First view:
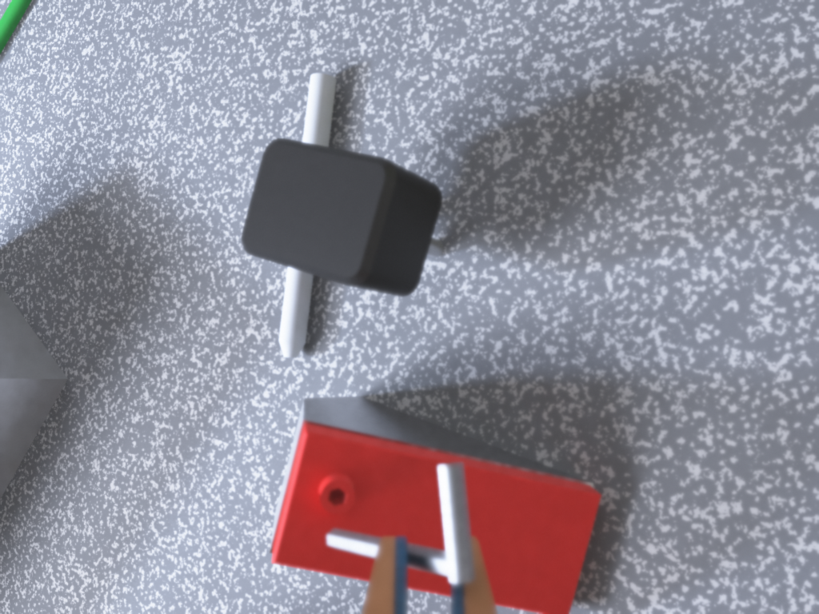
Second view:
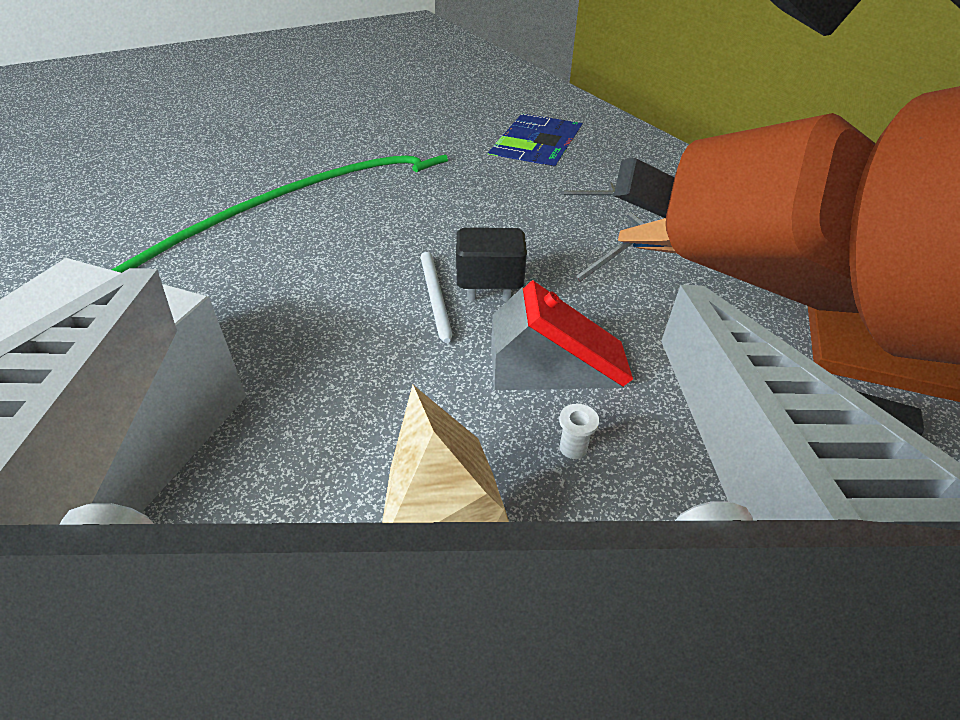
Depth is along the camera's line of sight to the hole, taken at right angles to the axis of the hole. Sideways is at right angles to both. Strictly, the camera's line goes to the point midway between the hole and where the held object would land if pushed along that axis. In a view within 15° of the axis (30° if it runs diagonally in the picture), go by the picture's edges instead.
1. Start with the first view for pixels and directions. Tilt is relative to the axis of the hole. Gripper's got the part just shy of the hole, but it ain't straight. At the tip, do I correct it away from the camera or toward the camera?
Toward
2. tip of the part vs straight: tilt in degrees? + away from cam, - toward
+13°
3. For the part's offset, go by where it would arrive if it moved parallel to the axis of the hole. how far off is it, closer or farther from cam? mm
farther, 2 mm
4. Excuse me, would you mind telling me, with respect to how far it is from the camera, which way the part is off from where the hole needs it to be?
Too far from the camera
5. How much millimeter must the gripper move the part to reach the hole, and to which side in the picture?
1 mm to the right
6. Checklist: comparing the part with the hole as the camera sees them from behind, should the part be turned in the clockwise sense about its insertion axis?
Yes
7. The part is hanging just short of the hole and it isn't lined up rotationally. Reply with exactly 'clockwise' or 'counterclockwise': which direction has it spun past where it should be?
counterclockwise
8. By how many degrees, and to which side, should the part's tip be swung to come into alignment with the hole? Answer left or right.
25 degrees, right
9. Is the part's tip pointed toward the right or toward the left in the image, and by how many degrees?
Toward the left, 25°
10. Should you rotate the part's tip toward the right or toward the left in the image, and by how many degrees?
Toward the right, 25°
